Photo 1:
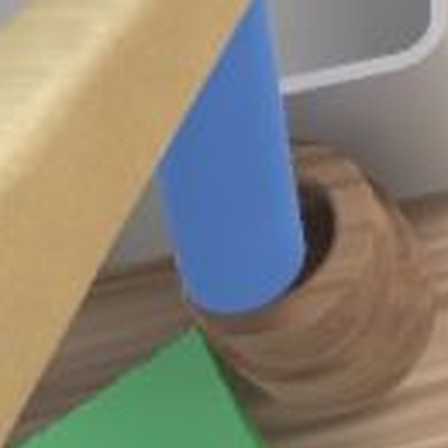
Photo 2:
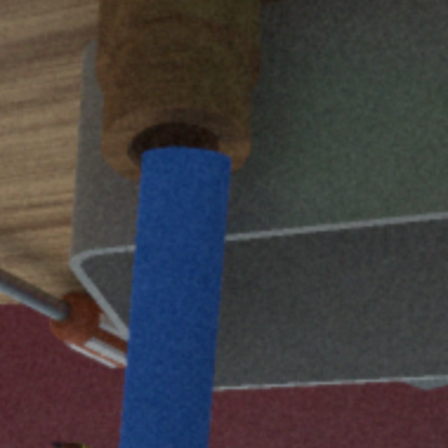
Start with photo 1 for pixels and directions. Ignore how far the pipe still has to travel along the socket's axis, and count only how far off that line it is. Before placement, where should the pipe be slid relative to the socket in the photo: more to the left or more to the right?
It should be slid more to the right.

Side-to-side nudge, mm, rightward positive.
2.1 mm

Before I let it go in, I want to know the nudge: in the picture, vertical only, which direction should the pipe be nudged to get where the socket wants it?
Up

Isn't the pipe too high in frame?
No

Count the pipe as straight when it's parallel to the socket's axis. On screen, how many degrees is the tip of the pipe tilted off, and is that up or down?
20.3°, down

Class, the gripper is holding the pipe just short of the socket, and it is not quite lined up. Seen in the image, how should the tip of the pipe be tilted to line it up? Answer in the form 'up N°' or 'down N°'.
up 20.3°

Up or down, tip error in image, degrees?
Down 20.3°

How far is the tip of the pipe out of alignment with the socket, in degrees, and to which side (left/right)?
3.3 degrees, left
